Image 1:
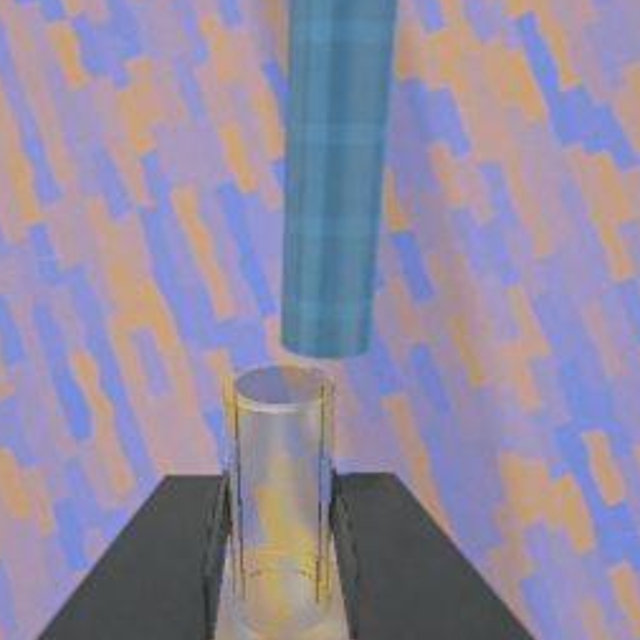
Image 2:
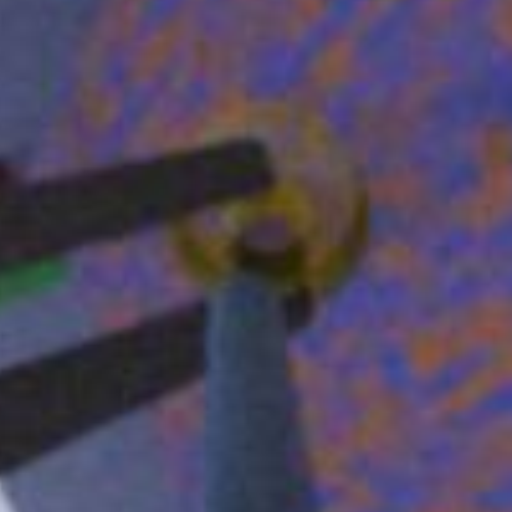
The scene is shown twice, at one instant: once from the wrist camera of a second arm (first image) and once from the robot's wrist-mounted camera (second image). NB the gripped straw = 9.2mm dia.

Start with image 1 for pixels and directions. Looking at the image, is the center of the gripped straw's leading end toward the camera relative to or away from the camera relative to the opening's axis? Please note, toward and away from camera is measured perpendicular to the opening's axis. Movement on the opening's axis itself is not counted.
toward
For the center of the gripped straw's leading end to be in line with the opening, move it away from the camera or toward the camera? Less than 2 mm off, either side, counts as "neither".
away
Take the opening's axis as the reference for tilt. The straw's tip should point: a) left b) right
b
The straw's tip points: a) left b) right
a
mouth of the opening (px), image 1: (278, 383)
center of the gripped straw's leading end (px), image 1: (325, 342)
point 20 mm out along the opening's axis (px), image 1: (277, 201)
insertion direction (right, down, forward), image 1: [0.02, 0.91, 0.42]
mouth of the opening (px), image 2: (270, 250)
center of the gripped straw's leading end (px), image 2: (245, 305)
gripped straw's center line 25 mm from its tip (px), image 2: (248, 351)
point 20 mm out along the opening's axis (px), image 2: (270, 276)
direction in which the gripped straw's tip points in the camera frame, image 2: [0.01, -0.28, 0.96]
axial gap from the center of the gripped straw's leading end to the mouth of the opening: 6.8 mm
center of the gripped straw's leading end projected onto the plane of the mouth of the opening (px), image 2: (245, 295)
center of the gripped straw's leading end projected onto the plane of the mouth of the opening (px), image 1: (324, 403)
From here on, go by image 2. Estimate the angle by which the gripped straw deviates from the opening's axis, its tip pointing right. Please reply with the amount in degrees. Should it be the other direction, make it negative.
-2
